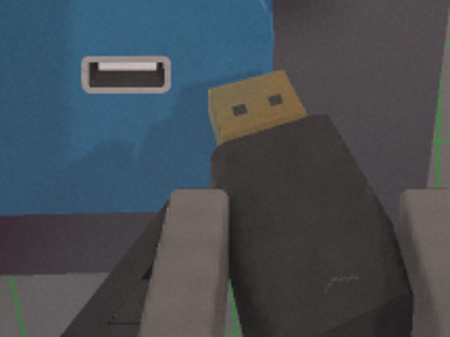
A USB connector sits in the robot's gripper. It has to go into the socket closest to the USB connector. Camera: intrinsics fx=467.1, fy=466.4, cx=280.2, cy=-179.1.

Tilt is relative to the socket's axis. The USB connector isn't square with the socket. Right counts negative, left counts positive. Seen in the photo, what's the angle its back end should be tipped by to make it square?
16°

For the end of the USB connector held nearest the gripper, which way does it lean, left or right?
right

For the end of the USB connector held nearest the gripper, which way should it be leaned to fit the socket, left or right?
left

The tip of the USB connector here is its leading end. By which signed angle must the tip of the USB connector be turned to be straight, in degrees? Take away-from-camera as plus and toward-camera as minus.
-5°

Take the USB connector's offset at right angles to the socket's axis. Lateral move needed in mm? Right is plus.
-19.3 mm

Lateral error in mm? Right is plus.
19.3 mm

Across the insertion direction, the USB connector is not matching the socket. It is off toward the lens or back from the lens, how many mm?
Toward the lens, 6.2 mm.

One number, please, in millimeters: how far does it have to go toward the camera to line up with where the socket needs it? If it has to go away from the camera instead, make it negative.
-6.2 mm
